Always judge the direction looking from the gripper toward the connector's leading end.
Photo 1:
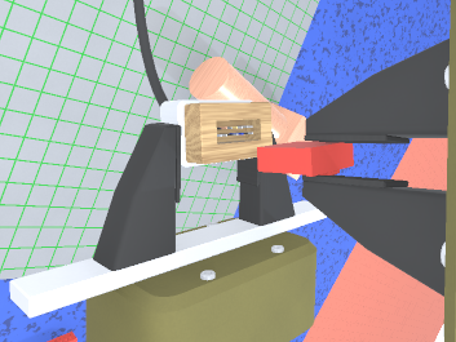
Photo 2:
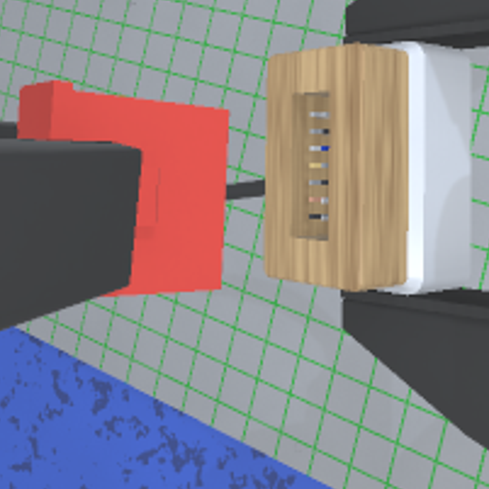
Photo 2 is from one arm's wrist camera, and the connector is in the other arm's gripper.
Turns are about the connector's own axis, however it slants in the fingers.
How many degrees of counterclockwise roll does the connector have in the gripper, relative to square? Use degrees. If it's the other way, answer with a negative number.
9
